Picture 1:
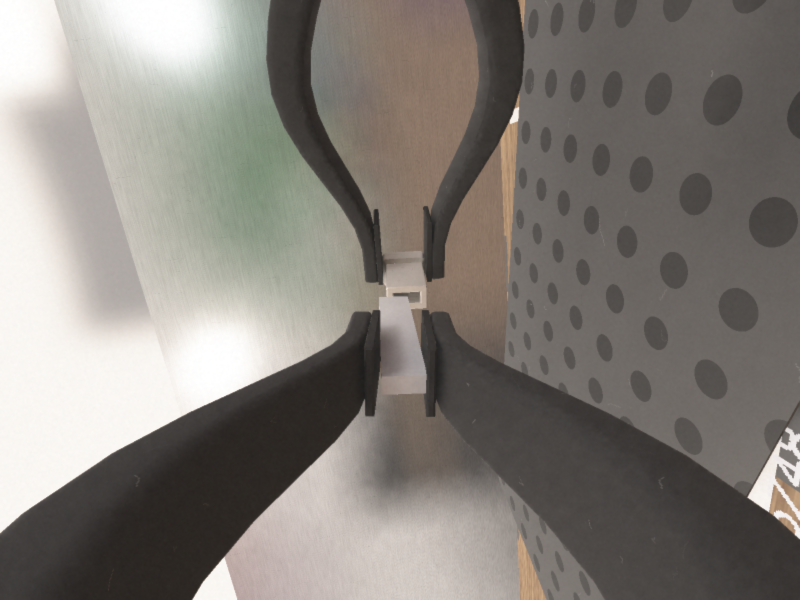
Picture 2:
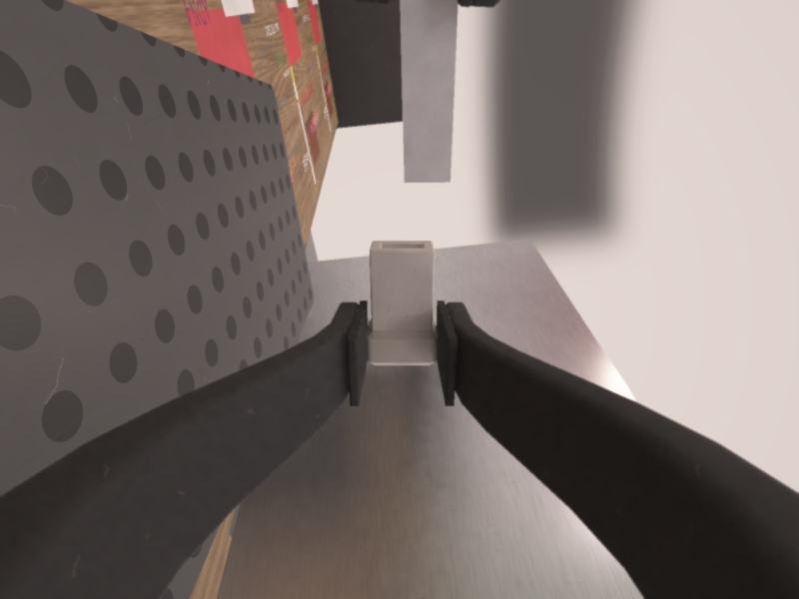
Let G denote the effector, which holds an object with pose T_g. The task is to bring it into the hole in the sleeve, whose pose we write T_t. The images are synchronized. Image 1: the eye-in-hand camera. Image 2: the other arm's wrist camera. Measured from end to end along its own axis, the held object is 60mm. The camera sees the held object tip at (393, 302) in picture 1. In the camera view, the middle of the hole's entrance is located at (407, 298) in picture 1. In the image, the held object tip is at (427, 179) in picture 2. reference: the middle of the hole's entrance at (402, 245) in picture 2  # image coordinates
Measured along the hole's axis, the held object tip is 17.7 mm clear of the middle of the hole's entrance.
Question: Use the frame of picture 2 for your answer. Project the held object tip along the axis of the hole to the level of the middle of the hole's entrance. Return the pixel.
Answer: (425, 254)
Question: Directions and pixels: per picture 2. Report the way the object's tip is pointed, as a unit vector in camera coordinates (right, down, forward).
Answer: [0.03, 0.82, 0.57]
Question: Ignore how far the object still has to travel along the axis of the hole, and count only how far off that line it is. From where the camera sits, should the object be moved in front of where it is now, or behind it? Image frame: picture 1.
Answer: behind
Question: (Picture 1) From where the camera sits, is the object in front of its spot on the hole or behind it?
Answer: in front
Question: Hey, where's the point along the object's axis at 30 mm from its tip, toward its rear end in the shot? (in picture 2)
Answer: (428, 20)
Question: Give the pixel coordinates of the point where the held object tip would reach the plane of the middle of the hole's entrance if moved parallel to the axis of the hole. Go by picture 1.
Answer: (392, 280)
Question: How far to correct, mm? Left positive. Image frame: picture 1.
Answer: -5.5 mm
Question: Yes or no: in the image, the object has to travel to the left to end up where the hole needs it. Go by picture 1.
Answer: No
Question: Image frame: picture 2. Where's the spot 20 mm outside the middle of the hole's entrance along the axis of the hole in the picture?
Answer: (402, 165)
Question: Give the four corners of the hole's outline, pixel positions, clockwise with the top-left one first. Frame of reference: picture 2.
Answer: (381, 242), (422, 242), (423, 247), (381, 247)
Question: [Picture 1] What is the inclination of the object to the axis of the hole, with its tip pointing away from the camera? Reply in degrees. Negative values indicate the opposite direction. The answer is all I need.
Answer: 12
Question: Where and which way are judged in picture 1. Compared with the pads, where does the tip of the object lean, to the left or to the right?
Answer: Left
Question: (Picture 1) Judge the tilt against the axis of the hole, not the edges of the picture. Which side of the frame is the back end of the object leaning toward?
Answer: Right
